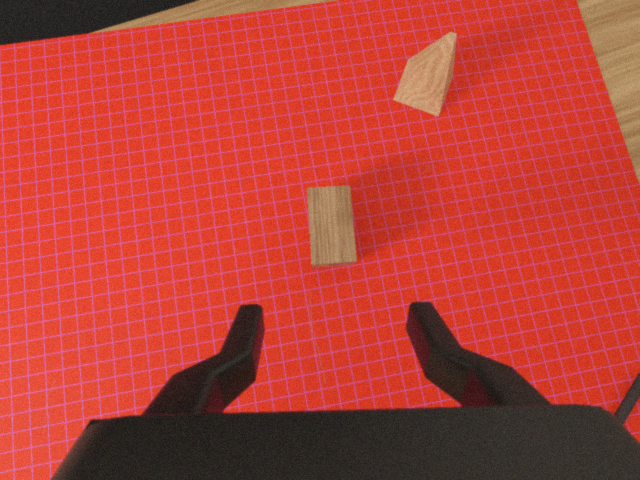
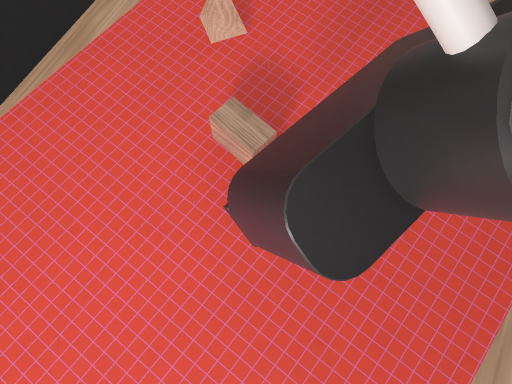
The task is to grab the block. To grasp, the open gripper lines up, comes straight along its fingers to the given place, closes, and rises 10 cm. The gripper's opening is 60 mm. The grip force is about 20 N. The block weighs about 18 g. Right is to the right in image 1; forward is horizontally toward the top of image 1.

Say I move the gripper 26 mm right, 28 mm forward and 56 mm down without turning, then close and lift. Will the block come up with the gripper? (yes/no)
no

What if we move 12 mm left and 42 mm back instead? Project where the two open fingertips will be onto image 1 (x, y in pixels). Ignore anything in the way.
(231, 429) and (382, 425)

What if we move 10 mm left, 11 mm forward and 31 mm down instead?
(254, 290) and (369, 289)

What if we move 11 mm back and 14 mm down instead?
(267, 341) and (399, 338)

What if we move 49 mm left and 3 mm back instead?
(144, 327) and (291, 324)

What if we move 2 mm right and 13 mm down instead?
(273, 316) and (403, 314)
